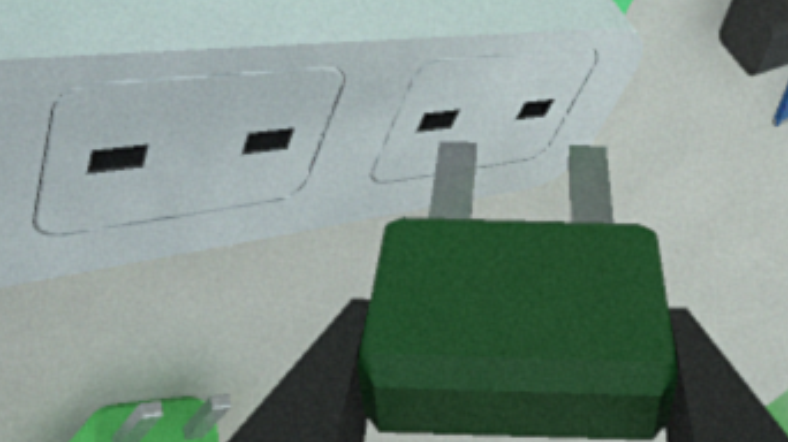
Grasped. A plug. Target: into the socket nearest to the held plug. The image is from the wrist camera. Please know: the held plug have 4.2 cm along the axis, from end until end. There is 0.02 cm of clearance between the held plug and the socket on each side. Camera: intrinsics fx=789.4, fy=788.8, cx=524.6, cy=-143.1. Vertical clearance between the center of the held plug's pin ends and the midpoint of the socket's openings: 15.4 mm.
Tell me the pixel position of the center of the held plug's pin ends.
(522, 149)

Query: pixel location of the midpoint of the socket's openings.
(488, 115)

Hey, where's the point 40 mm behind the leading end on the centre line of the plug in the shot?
(516, 401)

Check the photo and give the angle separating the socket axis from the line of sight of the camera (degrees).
58.4 degrees

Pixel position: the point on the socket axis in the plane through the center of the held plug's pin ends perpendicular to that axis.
(522, 182)

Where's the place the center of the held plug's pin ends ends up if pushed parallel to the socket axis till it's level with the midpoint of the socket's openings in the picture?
(486, 81)

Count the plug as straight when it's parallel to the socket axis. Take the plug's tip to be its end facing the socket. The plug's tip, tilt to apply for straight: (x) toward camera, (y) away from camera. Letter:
x

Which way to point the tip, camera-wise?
Toward the camera.

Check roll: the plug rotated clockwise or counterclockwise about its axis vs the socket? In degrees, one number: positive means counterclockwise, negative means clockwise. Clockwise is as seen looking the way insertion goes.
20.6

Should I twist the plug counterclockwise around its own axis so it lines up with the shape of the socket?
No

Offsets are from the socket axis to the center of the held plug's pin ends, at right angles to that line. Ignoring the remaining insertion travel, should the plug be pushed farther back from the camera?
Yes.

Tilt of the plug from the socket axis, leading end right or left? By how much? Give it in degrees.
Right, 22.4 degrees

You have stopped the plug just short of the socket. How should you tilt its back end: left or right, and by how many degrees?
Right, 22.4°

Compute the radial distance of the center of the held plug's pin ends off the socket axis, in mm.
10.5 mm
